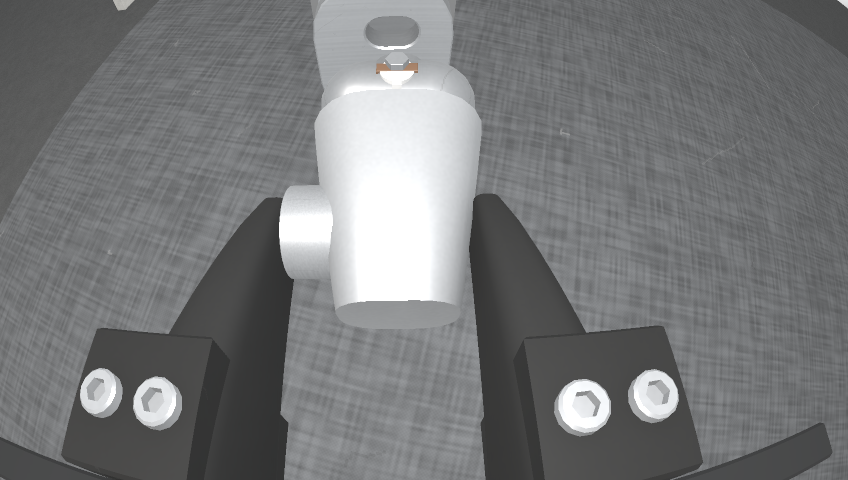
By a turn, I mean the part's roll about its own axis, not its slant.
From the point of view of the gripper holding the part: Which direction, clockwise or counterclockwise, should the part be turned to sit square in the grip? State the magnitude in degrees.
0 deg
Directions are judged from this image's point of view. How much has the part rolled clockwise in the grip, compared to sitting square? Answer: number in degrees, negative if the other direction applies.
0
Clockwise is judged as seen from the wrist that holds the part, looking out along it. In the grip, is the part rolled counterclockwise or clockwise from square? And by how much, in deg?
0 deg
